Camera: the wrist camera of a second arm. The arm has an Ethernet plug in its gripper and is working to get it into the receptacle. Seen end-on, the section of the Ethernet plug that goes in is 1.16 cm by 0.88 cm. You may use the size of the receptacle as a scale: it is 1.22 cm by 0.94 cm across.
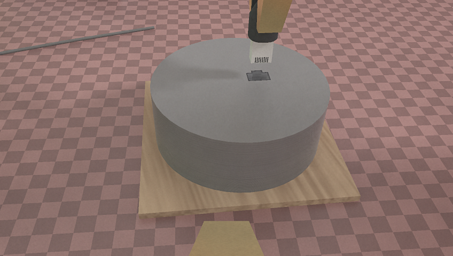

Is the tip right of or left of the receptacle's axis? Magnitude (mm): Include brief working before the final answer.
Tip at (260, 60), receptacle at (258, 76)
Gap along the axis ≈ 11.1 mm
Pushed straight in, it lands at (258, 76)
Its miss has a component of 0.2 px right
Scale that way ≈ 1.7 px/mm
Offset = 0.2 / 1.7 = 0.1 mm
So: 0.1 mm right
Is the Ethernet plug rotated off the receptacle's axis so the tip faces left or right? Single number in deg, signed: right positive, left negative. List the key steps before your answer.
Tip at (260, 60)
10 mm back along its center line: (261, 44)
If it were straight, that would be at (261, 44)
The difference has a component of 0.1 px right
At about 1.81 px/mm, that's 0.1 / 1.81 = 0.1 mm
Its upper end leans asin(0.1 / 10) = 1° that way, so its tip points left
So: -1
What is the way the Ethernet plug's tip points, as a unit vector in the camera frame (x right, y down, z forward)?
[-0.03, 0.75, 0.66]
